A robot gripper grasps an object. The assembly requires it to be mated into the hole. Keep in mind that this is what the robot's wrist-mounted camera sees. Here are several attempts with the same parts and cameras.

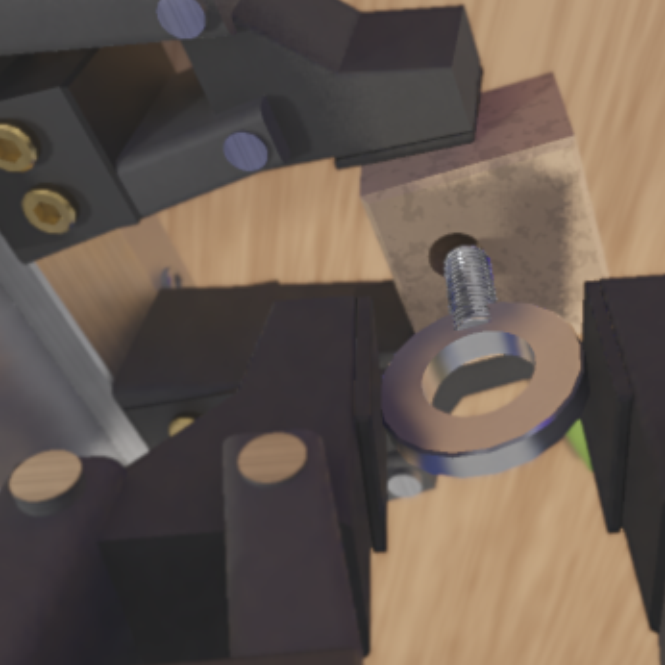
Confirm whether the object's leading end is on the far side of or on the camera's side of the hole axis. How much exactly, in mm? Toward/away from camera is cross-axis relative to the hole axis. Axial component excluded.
0.4 mm to the far side
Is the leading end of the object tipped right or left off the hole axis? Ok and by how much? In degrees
0°
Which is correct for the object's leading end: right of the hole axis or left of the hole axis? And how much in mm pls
1.1 mm right
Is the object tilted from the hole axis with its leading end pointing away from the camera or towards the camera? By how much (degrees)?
1° towards
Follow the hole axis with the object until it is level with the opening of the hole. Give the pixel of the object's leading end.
(466, 257)
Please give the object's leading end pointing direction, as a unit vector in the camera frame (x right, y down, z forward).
[-0.08, -0.61, 0.79]

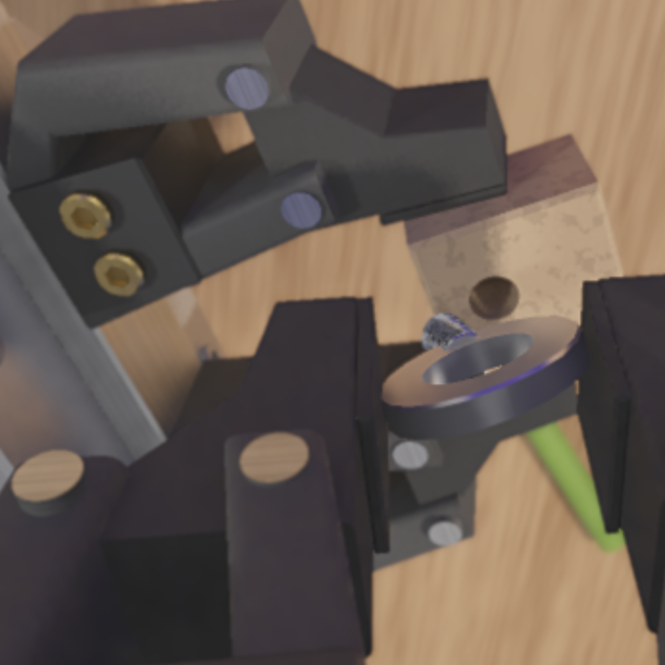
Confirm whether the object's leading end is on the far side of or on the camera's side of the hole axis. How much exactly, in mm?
2.0 mm to the camera's side
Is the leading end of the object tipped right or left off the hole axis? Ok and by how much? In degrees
10° left
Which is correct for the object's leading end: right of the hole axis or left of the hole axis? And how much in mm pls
6.5 mm left
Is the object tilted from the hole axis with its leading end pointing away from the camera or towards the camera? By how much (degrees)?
19° away
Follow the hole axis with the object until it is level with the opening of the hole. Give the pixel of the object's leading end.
(436, 296)
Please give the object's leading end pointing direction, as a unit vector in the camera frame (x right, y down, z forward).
[-0.22, -0.15, 0.96]

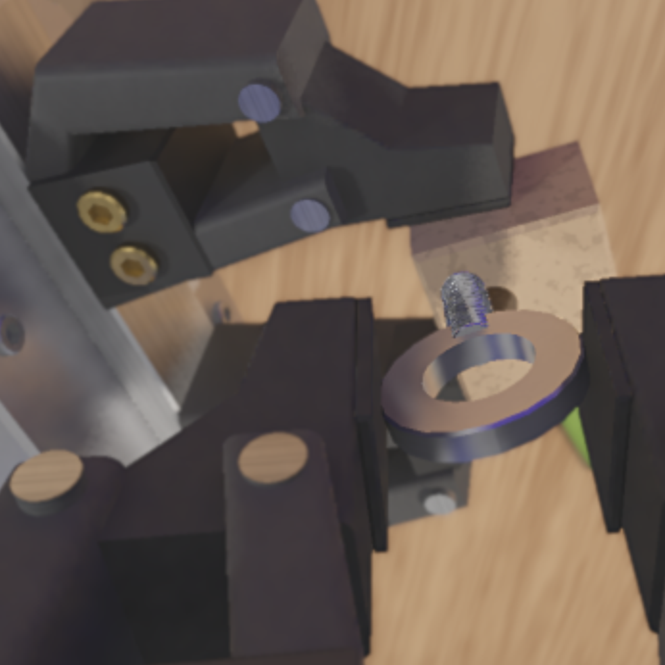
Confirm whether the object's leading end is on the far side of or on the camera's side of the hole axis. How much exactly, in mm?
9.8 mm to the camera's side
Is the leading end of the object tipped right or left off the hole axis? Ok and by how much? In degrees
3° left
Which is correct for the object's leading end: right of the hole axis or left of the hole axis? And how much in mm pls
3.2 mm left
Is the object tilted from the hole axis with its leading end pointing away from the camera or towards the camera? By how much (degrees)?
10° away
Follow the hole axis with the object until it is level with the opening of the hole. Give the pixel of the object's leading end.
(457, 242)
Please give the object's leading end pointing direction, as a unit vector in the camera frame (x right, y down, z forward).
[-0.11, -0.44, 0.89]

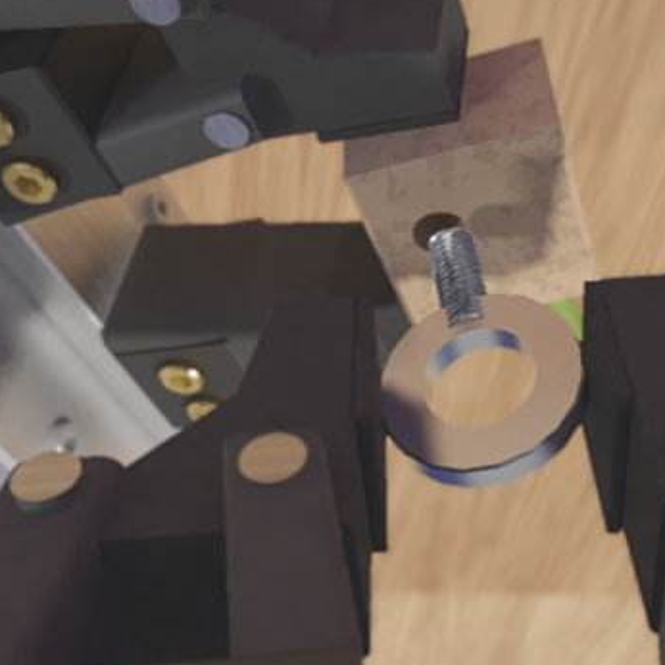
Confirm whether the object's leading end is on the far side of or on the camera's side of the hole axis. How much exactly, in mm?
1.2 mm to the camera's side
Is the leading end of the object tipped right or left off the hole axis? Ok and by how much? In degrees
5° left
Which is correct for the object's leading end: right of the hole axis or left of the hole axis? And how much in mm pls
1.0 mm right
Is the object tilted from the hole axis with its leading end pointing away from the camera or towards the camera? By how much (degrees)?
2° towards
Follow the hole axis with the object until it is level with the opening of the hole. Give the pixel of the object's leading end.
(449, 223)
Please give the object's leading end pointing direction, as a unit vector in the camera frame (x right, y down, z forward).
[-0.17, -0.73, 0.66]

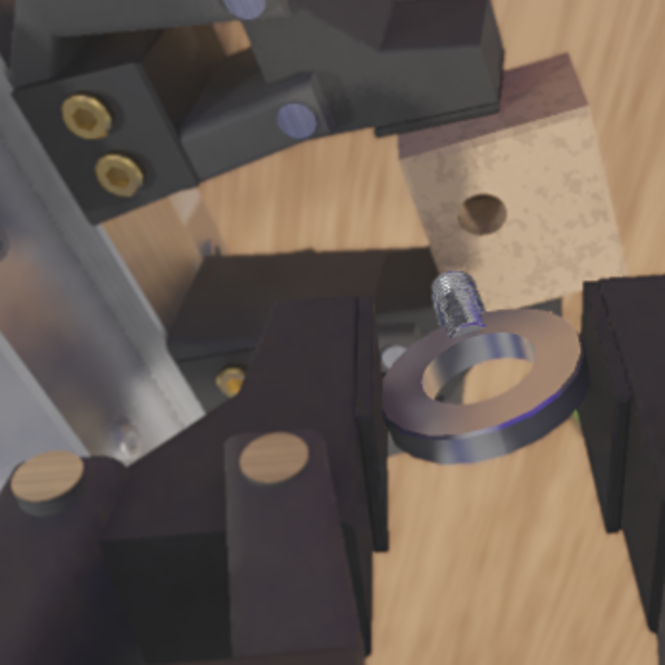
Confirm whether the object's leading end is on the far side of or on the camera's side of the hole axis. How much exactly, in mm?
0.5 mm to the camera's side
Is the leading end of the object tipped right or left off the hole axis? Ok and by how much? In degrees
6° left
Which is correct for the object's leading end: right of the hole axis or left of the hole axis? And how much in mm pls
4.3 mm left
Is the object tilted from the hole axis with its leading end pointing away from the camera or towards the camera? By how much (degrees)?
9° away
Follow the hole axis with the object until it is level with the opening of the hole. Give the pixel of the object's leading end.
(446, 215)
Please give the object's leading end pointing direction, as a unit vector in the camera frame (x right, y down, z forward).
[-0.16, -0.45, 0.88]

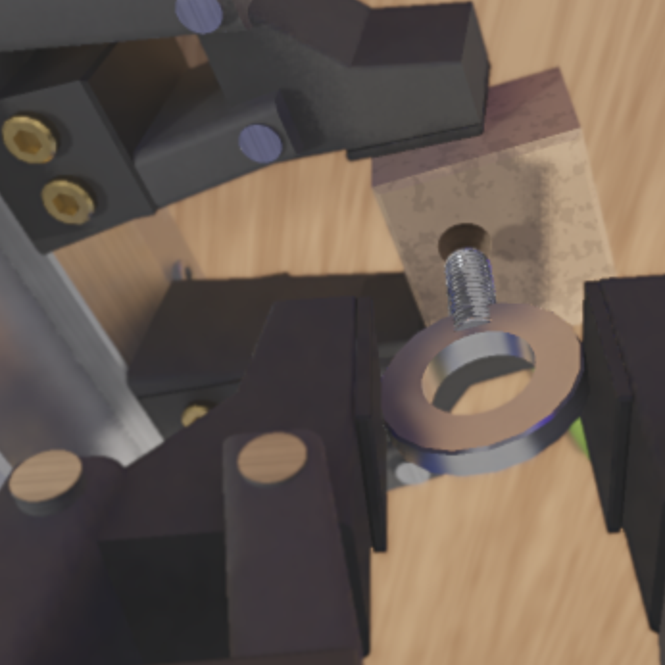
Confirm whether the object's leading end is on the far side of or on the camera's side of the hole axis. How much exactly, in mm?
0.0 mm
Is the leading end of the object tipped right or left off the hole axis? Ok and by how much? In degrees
0°
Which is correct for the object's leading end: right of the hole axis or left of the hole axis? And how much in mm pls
0.0 mm
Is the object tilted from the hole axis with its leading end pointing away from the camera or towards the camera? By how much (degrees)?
0°
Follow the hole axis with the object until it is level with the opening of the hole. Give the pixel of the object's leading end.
(464, 245)
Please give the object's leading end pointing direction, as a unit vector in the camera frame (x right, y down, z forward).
[-0.08, -0.59, 0.80]

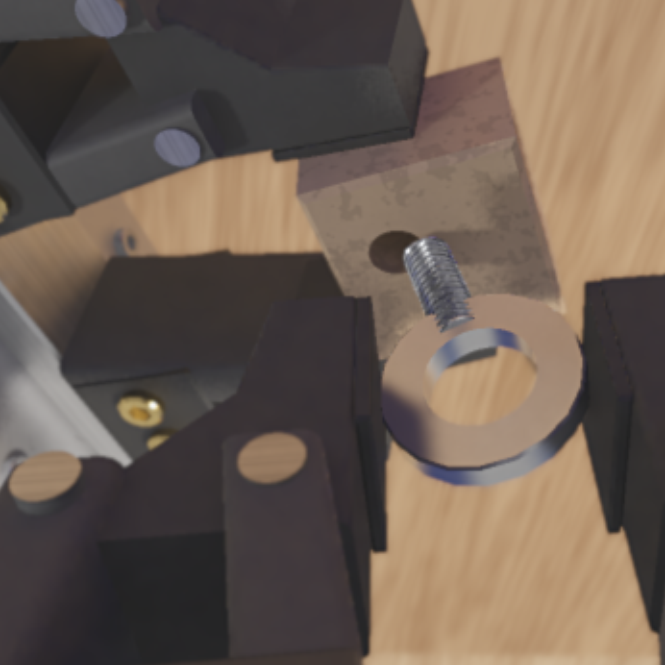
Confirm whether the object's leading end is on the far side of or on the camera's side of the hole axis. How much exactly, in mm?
0.2 mm to the camera's side
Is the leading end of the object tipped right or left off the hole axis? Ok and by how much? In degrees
14° left
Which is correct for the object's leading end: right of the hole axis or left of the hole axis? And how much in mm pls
3.0 mm right
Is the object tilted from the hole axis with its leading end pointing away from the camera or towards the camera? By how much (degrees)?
2° towards
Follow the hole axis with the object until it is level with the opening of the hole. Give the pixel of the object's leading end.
(425, 249)
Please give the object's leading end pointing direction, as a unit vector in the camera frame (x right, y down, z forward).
[-0.31, -0.67, 0.67]

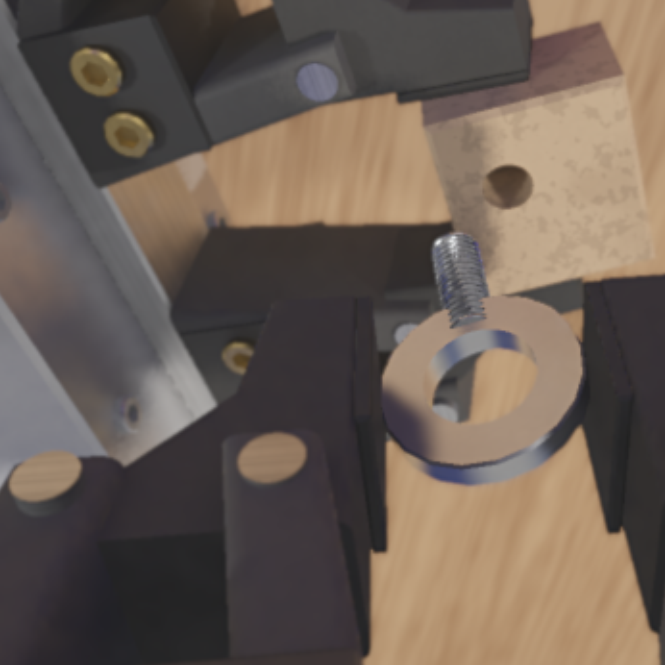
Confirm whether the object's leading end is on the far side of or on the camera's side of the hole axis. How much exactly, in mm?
0.9 mm to the camera's side
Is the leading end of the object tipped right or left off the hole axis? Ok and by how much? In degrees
4° left
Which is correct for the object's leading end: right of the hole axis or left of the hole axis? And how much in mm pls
6.6 mm left
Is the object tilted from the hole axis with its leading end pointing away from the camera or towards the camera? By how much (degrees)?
9° towards
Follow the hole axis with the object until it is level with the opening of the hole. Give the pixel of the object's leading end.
(449, 189)
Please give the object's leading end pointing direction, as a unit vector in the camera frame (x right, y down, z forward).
[-0.15, -0.70, 0.70]
